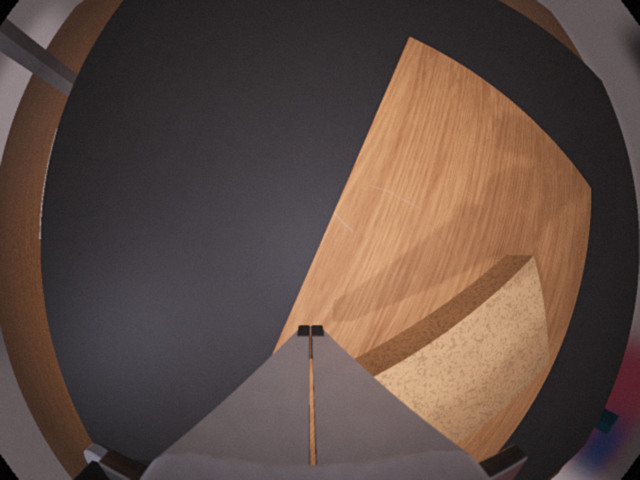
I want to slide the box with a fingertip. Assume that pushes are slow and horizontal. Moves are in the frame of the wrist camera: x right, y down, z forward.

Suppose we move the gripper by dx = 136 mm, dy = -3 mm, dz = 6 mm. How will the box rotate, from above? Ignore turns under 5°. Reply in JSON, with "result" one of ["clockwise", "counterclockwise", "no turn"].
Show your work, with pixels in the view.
The push goes from (310, 336) to (504, 310).
In the view, it goes mostly right.
The center of mass is at (466, 372).
The push's line passes above the center of mass.
Pushing right, above the center of mass, turns it clockwise.
Answer: {"result": "clockwise"}

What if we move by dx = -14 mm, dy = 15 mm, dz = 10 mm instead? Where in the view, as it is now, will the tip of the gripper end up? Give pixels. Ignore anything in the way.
(288, 352)
